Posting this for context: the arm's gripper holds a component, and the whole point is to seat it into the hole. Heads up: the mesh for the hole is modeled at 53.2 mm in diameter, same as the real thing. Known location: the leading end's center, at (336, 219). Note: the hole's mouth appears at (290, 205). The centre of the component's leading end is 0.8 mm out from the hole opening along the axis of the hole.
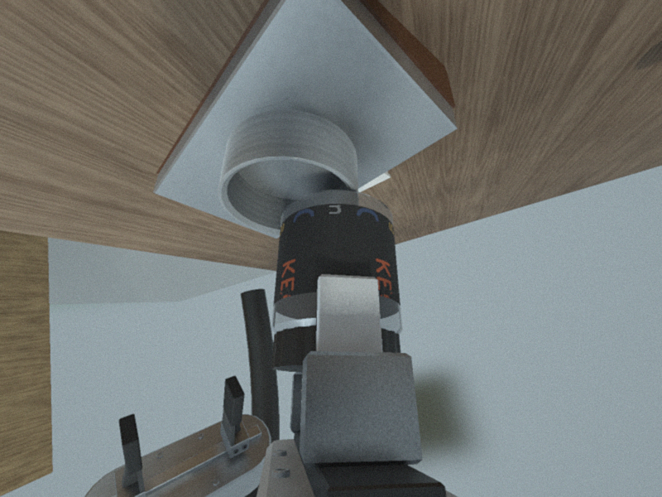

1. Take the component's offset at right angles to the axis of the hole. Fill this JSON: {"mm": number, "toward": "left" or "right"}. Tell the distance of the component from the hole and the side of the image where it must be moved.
{"mm": 21.1, "toward": "left"}
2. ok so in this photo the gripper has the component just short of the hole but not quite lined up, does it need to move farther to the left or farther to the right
farther to the left
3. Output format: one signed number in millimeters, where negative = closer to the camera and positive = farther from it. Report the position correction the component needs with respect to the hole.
-9.4
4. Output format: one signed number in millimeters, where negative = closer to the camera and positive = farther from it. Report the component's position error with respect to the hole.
9.4
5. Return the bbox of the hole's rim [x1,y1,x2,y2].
[226, 163, 350, 234]
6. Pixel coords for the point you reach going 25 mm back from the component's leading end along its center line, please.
(336, 270)
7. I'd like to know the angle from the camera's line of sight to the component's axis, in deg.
59.5°
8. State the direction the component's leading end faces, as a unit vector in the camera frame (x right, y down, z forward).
[0.01, -0.91, 0.42]
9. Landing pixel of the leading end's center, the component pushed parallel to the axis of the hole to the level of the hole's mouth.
(336, 218)
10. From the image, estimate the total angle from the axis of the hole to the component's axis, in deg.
0.8°
